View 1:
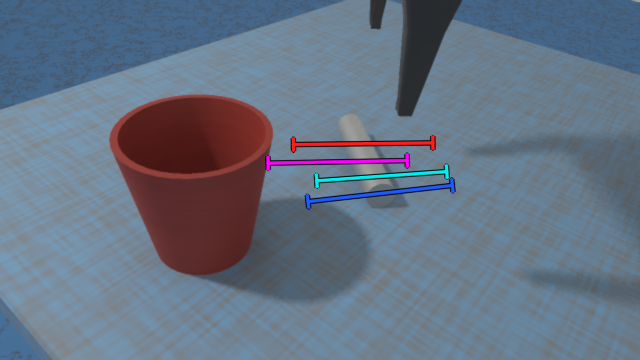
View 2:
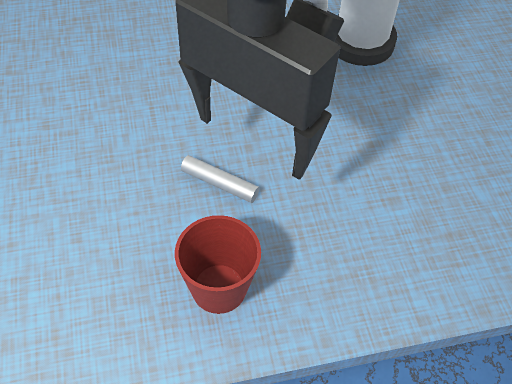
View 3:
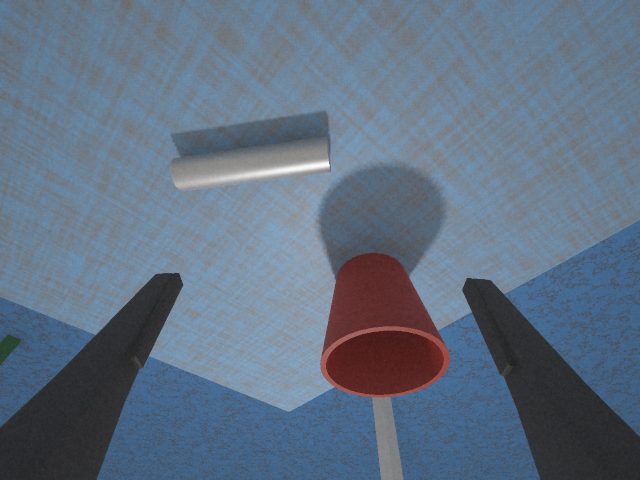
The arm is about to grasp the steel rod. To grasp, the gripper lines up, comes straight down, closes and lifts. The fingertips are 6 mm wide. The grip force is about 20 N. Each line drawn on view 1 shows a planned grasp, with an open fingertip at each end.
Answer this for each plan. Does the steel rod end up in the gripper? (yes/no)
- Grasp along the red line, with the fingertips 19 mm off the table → no
